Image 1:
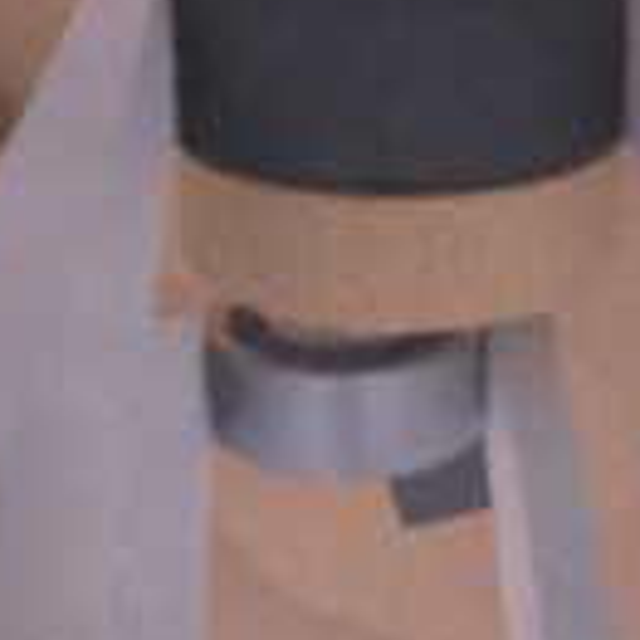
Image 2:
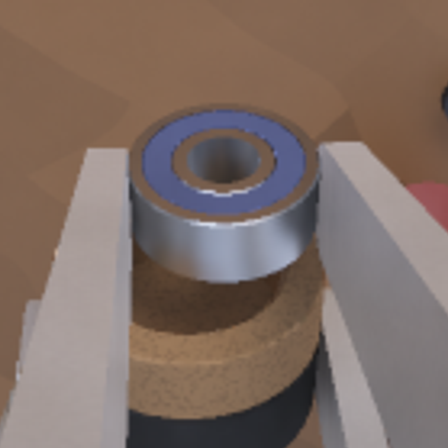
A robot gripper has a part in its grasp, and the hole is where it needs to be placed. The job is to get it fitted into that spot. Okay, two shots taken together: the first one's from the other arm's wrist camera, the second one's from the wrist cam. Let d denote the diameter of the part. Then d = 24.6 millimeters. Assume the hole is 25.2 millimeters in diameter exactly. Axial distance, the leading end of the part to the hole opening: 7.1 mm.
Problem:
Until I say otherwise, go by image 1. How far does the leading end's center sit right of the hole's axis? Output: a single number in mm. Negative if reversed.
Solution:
-4.8
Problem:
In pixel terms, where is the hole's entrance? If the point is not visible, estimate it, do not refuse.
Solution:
(401, 242)
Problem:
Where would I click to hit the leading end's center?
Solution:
(346, 316)
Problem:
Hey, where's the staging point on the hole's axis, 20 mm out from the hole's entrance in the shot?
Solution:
(403, 452)
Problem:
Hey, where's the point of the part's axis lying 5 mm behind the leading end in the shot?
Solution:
(348, 368)
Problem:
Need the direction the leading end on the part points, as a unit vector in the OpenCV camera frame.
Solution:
[-0.02, -0.96, -0.28]
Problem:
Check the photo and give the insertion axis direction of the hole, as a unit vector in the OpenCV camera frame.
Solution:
[-0.01, -0.95, -0.30]
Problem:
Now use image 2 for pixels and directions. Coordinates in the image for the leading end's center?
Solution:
(224, 216)
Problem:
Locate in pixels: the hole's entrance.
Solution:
(188, 262)
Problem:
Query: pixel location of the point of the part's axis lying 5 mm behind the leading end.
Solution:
(223, 187)
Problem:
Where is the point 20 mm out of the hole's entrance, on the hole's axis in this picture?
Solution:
(186, 144)
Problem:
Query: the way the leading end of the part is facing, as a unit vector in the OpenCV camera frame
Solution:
[0.01, 0.71, 0.70]
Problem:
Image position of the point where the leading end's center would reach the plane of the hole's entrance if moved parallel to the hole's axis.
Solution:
(223, 255)
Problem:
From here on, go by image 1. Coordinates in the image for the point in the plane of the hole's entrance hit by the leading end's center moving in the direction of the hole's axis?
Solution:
(344, 240)
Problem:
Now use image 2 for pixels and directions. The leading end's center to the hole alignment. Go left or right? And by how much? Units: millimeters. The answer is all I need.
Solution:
Left, 4.8 mm
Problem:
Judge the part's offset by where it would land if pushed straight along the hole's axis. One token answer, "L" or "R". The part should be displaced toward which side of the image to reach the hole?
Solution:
L
